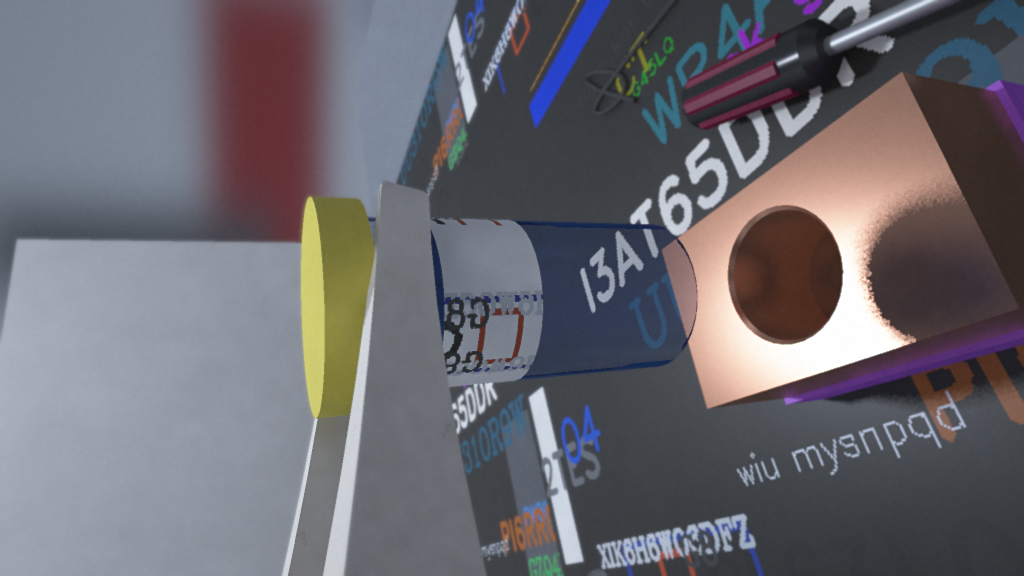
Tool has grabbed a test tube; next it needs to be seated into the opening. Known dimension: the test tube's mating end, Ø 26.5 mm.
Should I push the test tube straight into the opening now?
No. Shift the test tube 4 mm toward the top of the picture and 3 mm away from the viewer. Then guide it straight in.
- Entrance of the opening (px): (779, 275)
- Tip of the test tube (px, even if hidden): (652, 295)
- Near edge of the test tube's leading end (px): (696, 295)
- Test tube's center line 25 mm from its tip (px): (532, 299)
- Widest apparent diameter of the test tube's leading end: 127 px
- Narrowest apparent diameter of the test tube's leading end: 80 px
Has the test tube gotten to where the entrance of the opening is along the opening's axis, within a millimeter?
No
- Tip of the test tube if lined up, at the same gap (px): (641, 277)
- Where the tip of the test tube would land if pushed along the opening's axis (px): (792, 291)
